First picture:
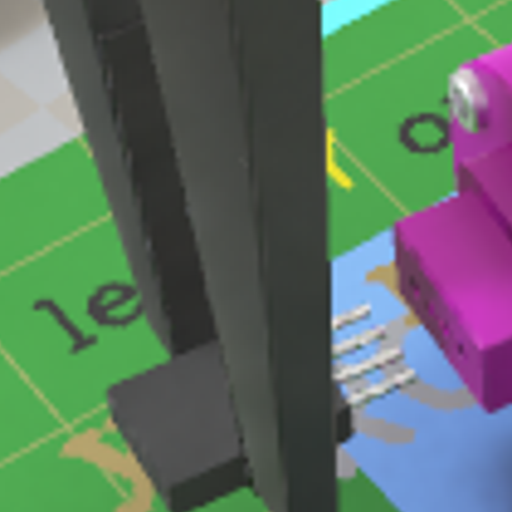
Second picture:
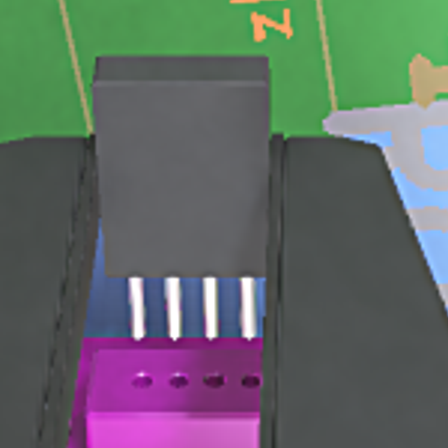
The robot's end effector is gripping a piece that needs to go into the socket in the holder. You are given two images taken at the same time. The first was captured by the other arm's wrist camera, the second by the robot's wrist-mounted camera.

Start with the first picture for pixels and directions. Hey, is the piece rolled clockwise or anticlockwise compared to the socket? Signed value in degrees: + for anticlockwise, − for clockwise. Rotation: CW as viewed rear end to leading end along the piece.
0
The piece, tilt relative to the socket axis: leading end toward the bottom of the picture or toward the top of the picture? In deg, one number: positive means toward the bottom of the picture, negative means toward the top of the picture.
0
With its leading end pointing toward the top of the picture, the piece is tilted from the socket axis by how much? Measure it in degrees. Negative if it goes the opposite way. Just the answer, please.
0
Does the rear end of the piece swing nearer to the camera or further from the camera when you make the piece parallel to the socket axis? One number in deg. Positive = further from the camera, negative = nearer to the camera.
0
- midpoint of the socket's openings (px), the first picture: (438, 319)
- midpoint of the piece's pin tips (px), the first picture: (391, 341)
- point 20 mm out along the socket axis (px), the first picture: (206, 422)
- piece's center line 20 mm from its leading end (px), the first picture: (157, 445)
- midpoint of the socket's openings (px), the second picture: (196, 380)
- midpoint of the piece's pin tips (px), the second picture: (193, 333)
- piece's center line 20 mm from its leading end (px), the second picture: (182, 89)
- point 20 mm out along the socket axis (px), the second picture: (186, 143)
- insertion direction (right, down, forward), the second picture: [0.00, 0.82, 0.58]
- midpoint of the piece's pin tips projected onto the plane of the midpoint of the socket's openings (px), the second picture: (195, 380)
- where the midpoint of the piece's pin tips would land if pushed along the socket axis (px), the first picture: (438, 320)
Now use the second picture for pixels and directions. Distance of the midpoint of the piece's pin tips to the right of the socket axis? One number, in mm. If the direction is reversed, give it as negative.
-0.1
